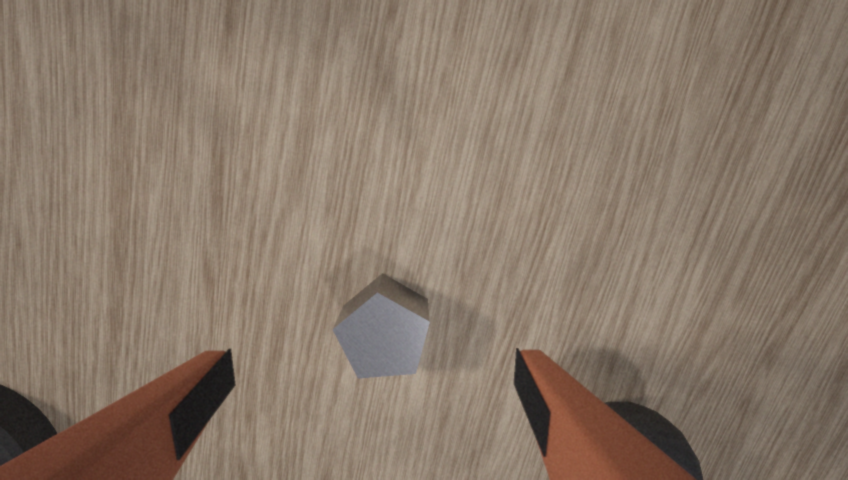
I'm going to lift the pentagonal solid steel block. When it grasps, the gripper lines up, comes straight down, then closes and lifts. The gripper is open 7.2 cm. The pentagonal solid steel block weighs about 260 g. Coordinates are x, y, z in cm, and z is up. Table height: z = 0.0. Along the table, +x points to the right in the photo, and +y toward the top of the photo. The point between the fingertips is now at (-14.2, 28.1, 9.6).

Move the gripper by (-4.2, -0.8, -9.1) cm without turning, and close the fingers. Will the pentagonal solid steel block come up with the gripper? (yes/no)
no

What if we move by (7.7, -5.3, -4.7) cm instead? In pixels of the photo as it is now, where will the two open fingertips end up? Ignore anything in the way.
(489, 415) and (661, 414)

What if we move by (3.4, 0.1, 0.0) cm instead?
(365, 361) and (642, 360)

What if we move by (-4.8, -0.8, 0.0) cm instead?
(47, 396) and (329, 394)

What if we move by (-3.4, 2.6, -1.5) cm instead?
(123, 254) and (386, 255)
